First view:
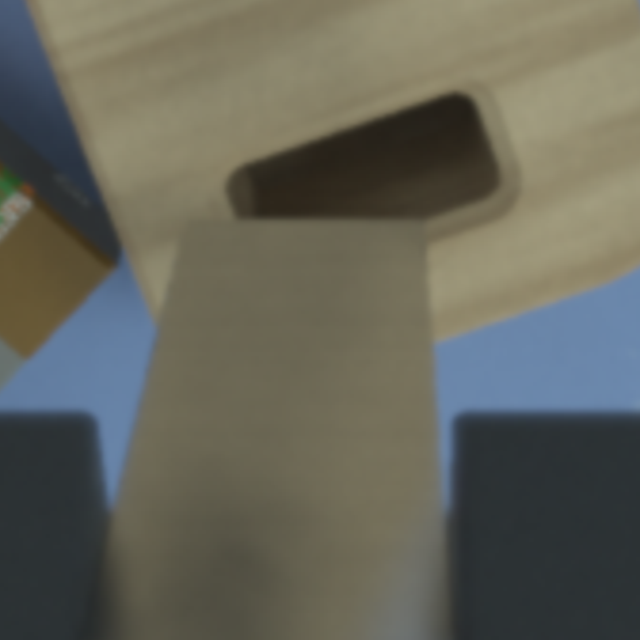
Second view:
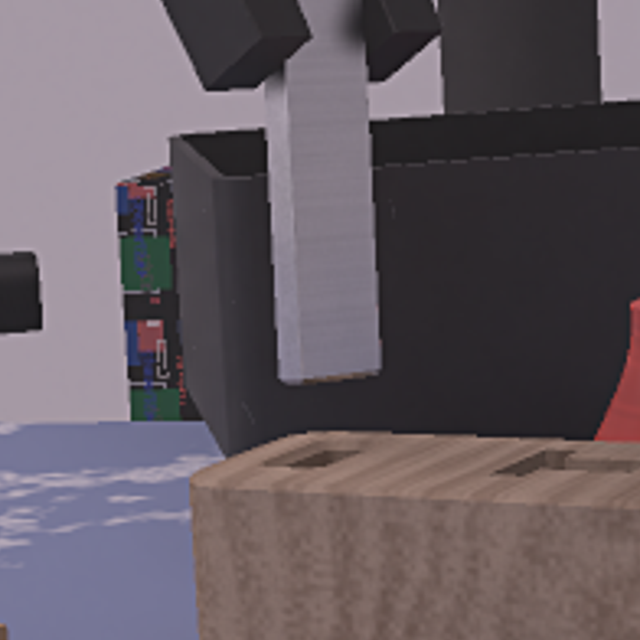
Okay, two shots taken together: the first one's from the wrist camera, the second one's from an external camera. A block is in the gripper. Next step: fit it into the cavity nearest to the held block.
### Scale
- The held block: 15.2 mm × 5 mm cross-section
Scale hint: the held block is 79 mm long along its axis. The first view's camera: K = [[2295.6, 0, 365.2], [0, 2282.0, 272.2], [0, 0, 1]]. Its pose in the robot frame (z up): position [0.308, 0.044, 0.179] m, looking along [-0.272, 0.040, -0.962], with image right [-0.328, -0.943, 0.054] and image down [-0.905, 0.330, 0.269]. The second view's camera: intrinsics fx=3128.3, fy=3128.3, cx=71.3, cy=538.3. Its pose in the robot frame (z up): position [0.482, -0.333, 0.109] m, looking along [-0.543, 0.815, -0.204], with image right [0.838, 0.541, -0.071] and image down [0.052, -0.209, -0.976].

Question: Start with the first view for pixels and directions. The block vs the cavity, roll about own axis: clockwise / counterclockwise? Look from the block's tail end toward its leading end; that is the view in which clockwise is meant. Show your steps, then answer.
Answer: Across its leading end, its midline runs from [190, 253] to [418, 253]
Matched to the cavity, that would run from [198, 288] to [412, 218]
So it's rolled about 19° clockwise
Final answer: Clockwise

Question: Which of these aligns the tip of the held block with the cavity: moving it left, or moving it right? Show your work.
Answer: Leading end at [304, 253], cavity at [364, 187]
Gap along the axis ≈ 9.8 mm
Pushed straight in, it lands at [300, 216]
Its miss has a component of 64.1 px left
Scale that way ≈ 14.75 px/mm
Offset = 64.1 / 14.75 = 4.3 mm
Final answer: Right

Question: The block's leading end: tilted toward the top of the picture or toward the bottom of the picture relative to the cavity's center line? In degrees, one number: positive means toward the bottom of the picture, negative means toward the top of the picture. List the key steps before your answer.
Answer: Leading end at [304, 253]
30 mm back along its center line: [289, 434]
If it were straight, that would be at [321, 405]
The difference has a component of 28.7 px toward the bottom of the picture
At about 18.33 px/mm, that's 28.7 / 18.33 = 1.6 mm
Its tail end leans asin(1.6 / 30) = 3° that way, so its leading end points toward the top of the picture
Final answer: -3

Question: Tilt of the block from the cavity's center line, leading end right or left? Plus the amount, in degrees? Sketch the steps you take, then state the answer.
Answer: Leading end at [304, 253]
30 mm back along its center line: [289, 434]
If it were straight, that would be at [321, 405]
The difference has a component of 31.4 px left
At about 19.5 px/mm, that's 31.4 / 19.5 = 1.6 mm
Its tail end leans asin(1.6 / 30) = 3° that way, so its leading end points right
Final answer: 3 degrees right

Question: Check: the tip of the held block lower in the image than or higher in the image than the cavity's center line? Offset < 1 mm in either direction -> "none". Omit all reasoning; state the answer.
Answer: Lower
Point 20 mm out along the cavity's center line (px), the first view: [382, 265]
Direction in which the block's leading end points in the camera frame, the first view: [0.00, -0.32, 0.95]
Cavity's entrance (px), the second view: [321, 453]
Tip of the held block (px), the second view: [330, 379]
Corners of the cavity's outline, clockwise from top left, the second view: [264, 464], [326, 440], [376, 442], [315, 466]
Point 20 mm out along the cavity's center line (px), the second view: [313, 313]
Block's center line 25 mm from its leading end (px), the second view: [321, 202]
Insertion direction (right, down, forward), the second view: [0.07, 0.98, 0.20]
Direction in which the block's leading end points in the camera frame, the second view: [0.06, 0.99, 0.13]
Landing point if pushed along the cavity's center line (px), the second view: [334, 447]
